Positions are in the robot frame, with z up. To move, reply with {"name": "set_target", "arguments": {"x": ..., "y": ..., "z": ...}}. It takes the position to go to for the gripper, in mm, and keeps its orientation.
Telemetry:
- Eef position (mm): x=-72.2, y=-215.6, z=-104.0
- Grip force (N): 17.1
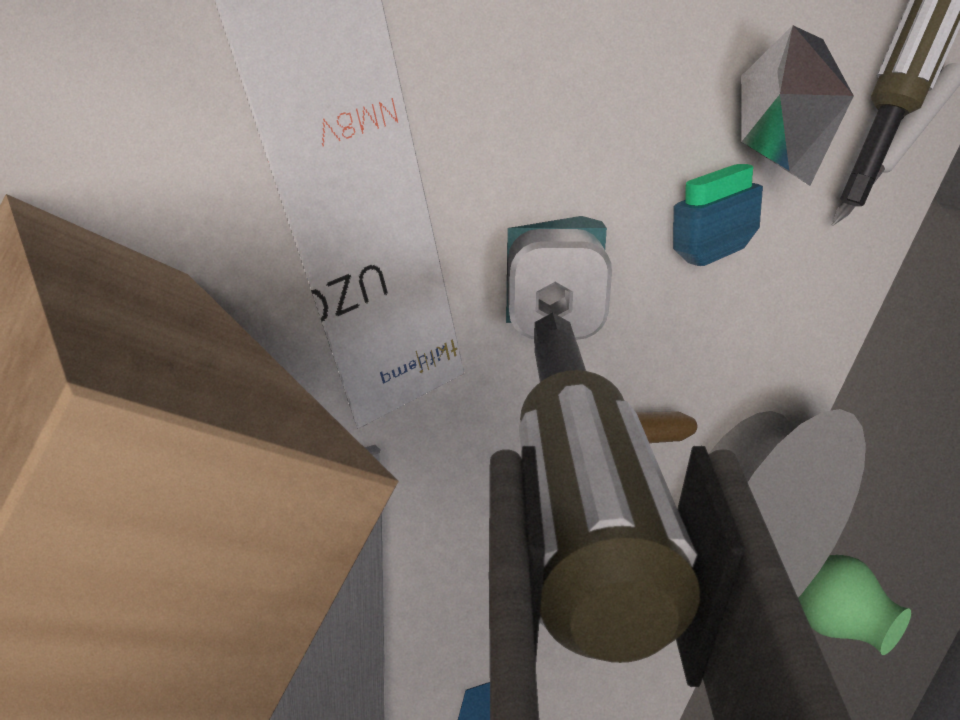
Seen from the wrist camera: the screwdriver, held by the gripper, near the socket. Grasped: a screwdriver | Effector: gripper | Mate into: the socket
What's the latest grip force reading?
17.1 N
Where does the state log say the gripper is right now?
x=-72.2, y=-215.6, z=-104.0
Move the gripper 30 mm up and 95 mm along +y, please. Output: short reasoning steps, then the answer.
Now at x=-72.2, y=-215.6, z=-104.0
Move by x=0.0, y=95.0, z=30.0
x: -72.2 + 0.0 = -72.2
y: -215.6 + 95.0 = -120.6
z: -104.0 + 30.0 = -74.0
So: {"name": "set_target", "arguments": {"x": -72.2, "y": -120.6, "z": -74.0}}
